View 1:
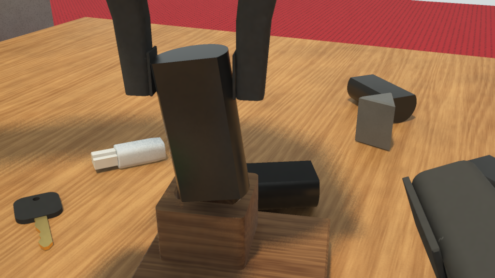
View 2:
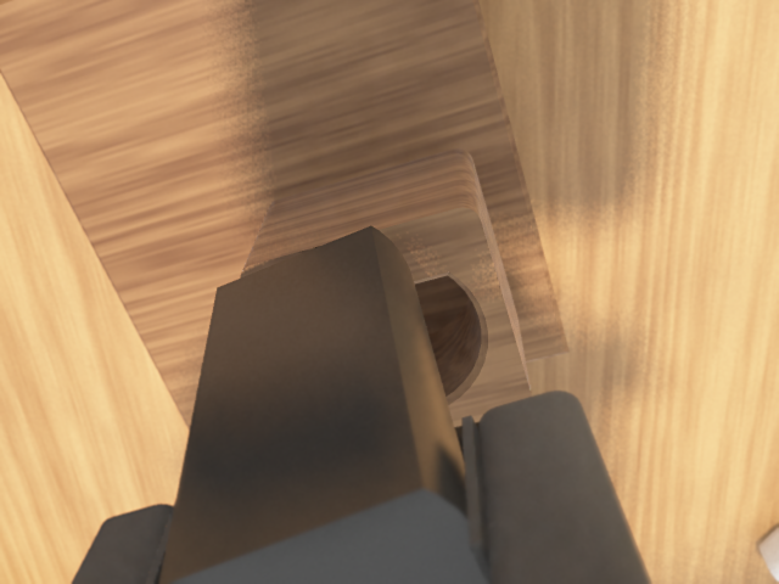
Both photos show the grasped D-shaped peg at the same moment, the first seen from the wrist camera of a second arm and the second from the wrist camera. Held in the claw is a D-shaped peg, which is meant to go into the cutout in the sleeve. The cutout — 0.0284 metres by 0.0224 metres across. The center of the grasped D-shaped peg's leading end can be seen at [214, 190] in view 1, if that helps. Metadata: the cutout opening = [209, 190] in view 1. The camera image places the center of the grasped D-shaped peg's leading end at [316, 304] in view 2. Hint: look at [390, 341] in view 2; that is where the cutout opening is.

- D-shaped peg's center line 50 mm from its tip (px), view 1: [192, 69]
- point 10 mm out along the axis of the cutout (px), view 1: [208, 170]
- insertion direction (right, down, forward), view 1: [0.00, 0.90, 0.43]
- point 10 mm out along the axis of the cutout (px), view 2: [387, 377]
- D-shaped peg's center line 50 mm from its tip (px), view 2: [327, 557]
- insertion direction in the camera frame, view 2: [0.04, -0.48, 0.88]
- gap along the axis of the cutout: 9 mm
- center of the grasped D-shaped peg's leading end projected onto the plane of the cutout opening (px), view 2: [323, 274]
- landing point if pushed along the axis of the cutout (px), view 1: [215, 209]
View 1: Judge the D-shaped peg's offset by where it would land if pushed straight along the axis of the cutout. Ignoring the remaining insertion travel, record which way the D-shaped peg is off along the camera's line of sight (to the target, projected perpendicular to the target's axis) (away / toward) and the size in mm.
Toward, 15 mm
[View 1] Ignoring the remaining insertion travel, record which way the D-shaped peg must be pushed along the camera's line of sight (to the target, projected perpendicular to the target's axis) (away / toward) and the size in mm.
Away, 15 mm
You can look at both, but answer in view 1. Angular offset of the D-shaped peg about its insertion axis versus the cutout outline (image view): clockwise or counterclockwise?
counterclockwise
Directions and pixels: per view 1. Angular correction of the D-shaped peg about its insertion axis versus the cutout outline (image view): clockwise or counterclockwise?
clockwise
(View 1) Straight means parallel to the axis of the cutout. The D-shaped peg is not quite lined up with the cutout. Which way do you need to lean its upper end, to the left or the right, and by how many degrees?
To the right, 8°
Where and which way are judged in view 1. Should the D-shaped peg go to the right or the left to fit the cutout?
It should go to the left.
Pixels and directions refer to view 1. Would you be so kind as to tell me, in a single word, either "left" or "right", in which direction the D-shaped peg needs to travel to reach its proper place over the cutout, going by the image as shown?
left
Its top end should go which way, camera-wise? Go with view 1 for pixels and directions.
Toward the camera.
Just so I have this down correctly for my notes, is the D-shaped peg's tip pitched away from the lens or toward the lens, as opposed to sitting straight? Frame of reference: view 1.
Toward
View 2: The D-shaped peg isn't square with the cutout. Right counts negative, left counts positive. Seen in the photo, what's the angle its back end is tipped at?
-7°
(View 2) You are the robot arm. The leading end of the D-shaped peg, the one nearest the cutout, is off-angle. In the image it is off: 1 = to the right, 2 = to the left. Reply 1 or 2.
2
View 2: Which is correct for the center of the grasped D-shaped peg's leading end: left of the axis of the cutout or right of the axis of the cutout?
left
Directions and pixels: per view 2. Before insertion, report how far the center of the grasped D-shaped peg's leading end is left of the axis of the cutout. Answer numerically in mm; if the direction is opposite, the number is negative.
12
